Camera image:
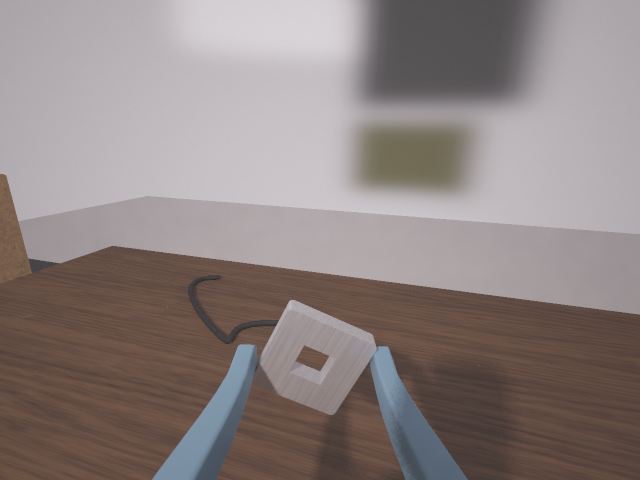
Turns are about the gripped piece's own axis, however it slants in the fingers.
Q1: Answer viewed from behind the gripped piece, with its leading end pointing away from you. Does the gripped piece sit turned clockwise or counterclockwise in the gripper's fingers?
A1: clockwise
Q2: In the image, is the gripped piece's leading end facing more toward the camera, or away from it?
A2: away
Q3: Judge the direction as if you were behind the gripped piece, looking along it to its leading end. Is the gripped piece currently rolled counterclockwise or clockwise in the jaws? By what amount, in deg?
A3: 26° clockwise
